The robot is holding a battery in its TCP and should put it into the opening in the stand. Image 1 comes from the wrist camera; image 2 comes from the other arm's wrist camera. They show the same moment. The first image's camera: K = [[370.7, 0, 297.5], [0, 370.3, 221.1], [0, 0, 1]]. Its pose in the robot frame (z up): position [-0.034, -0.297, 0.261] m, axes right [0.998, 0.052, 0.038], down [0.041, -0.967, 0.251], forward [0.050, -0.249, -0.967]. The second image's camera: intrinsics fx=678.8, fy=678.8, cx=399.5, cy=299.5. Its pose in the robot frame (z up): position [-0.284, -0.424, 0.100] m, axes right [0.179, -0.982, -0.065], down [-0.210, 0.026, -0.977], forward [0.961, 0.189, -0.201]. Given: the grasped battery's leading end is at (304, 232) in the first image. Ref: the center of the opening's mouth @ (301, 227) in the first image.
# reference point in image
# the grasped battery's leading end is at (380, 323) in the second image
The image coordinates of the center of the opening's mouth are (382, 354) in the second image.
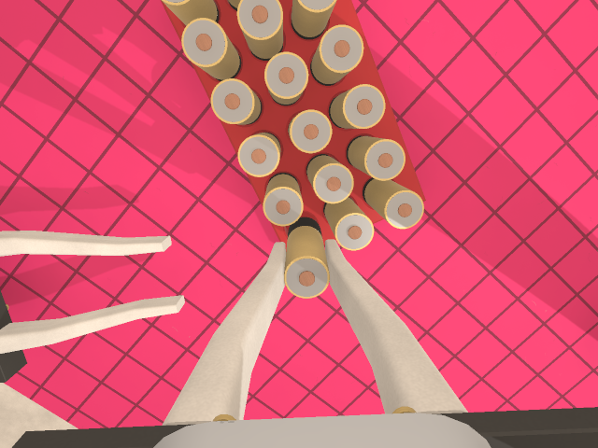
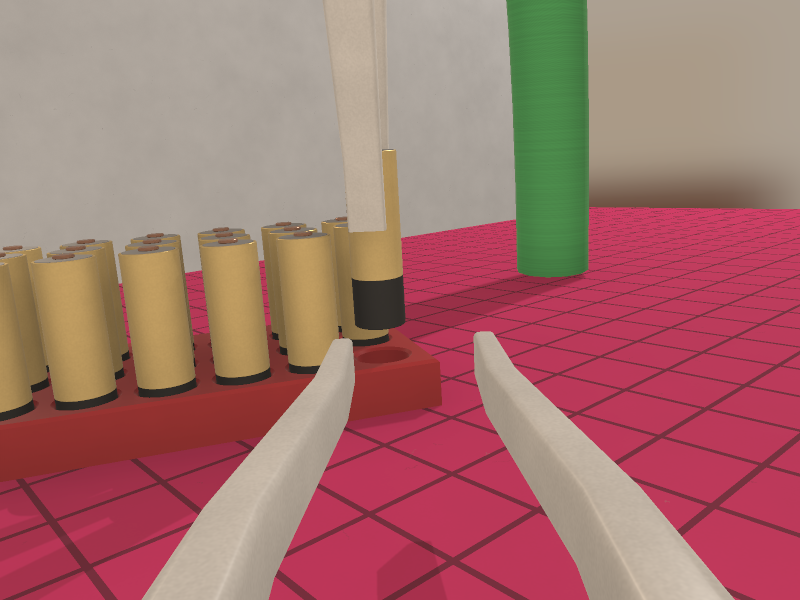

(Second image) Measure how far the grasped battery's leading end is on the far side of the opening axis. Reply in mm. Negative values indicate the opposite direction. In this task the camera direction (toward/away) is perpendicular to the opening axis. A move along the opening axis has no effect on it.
2

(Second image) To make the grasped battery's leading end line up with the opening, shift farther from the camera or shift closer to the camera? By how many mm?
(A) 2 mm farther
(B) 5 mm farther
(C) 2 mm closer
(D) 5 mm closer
C

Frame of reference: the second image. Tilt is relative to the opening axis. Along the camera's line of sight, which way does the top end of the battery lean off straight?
Toward the camera

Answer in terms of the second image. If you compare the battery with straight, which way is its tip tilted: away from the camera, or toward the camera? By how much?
Away from the camera, 2 degrees
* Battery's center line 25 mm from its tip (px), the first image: (305, 245)
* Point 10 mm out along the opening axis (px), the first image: (301, 231)
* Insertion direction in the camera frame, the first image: [-0.04, -0.25, 0.97]
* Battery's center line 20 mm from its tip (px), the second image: (377, 276)
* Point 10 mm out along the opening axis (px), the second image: (381, 331)
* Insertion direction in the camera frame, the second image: [0.06, 0.98, 0.20]
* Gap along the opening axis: 13 mm
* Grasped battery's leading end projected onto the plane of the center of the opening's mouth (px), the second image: (382, 353)
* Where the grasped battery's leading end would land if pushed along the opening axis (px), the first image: (303, 227)

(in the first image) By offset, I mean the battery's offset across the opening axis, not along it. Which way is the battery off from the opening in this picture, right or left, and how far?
Right, 2 mm

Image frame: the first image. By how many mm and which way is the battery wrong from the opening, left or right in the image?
2 mm right
